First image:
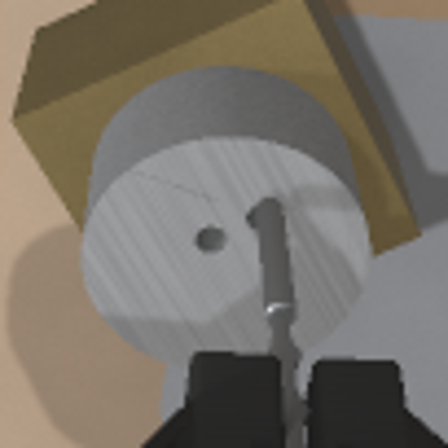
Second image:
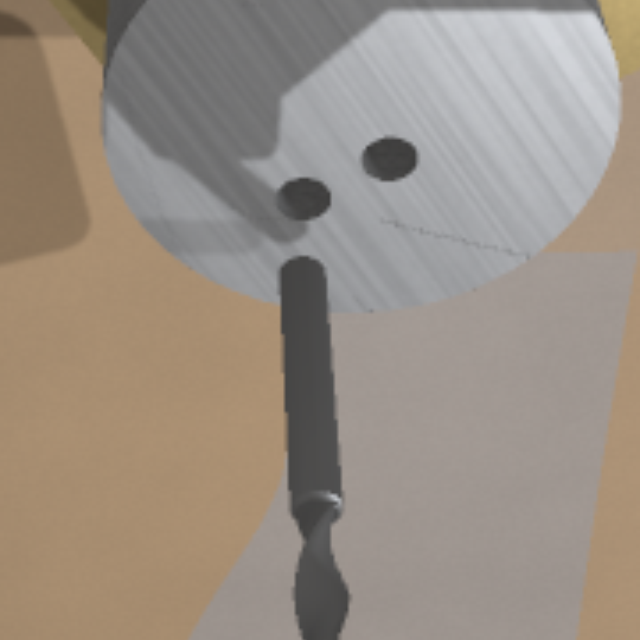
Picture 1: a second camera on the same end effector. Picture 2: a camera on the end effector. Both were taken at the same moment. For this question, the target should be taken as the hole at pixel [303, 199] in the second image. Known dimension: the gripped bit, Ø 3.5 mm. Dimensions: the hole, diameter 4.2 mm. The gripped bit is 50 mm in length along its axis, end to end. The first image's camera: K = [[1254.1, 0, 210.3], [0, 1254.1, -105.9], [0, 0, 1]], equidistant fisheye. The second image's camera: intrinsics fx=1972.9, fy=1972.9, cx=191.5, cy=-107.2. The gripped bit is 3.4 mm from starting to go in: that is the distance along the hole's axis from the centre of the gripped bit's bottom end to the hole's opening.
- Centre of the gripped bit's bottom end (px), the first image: (269, 207)
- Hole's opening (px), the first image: (262, 218)
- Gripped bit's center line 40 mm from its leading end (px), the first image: (293, 425)
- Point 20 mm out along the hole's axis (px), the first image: (272, 312)
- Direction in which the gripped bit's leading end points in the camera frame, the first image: [-0.02, -0.31, 0.95]
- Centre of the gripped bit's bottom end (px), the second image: (302, 270)
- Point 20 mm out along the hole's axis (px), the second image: (316, 402)
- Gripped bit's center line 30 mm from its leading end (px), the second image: (322, 613)
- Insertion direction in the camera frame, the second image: [0.01, -0.53, 0.84]
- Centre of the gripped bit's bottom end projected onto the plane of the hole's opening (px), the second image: (300, 238)
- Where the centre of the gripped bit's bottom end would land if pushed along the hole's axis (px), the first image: (267, 193)
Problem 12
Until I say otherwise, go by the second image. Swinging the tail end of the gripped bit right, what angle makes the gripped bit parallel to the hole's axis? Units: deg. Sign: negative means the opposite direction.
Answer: 0
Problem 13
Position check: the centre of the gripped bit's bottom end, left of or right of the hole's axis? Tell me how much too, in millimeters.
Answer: Left, 0.4 mm
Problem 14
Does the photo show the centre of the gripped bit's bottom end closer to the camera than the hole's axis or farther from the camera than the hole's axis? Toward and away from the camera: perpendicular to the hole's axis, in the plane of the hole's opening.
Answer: Farther
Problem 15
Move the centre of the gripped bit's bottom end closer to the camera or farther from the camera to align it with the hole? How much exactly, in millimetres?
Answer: Closer, 3.8 mm
